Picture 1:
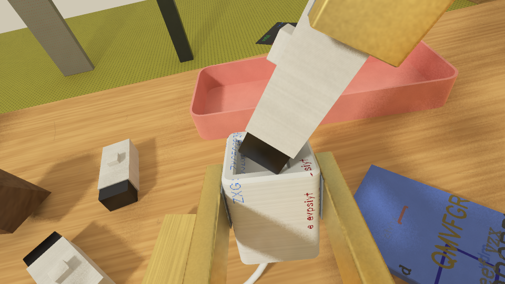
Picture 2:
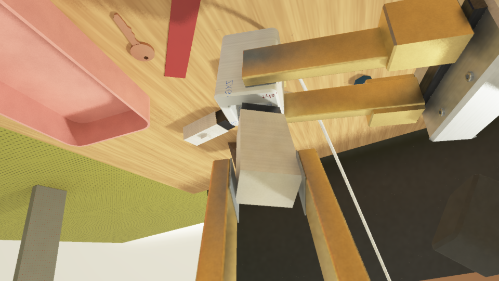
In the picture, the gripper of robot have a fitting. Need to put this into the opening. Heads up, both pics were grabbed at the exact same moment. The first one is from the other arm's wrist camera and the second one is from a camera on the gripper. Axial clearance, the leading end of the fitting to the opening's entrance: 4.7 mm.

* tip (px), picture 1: (266, 147)
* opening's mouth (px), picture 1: (260, 151)
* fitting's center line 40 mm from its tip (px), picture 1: (316, 65)
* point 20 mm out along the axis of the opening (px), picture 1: (254, 110)
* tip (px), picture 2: (258, 116)
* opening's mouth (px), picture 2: (253, 113)
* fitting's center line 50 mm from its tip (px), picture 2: (264, 163)
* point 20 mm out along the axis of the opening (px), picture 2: (251, 139)
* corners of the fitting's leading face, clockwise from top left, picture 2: (243, 102), (278, 106), (273, 129), (239, 125)
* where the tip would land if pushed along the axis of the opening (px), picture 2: (259, 110)
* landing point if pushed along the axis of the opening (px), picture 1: (267, 156)

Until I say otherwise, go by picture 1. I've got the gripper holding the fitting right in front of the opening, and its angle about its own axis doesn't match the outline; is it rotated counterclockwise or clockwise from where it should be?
It's rotated 22° clockwise from where it should be.

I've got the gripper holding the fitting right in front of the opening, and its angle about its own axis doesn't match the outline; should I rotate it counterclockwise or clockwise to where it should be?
Rotate it 22° counterclockwise.

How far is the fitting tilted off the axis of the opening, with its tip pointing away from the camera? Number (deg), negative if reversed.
14

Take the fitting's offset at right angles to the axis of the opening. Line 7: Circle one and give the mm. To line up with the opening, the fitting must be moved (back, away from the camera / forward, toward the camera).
Back, away from the camera, 4.7 mm

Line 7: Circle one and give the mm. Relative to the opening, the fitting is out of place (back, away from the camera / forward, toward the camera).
Forward, toward the camera, 4.7 mm

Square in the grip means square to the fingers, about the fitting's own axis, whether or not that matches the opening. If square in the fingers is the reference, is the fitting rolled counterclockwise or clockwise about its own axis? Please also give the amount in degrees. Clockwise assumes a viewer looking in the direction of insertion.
clockwise, 16 degrees

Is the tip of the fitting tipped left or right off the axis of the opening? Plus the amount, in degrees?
left, 28 degrees

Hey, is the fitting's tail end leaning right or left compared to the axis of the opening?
right

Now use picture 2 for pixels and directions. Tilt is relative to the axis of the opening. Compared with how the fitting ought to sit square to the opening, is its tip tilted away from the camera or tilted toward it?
Away from the camera

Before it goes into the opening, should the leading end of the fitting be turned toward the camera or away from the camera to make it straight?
toward
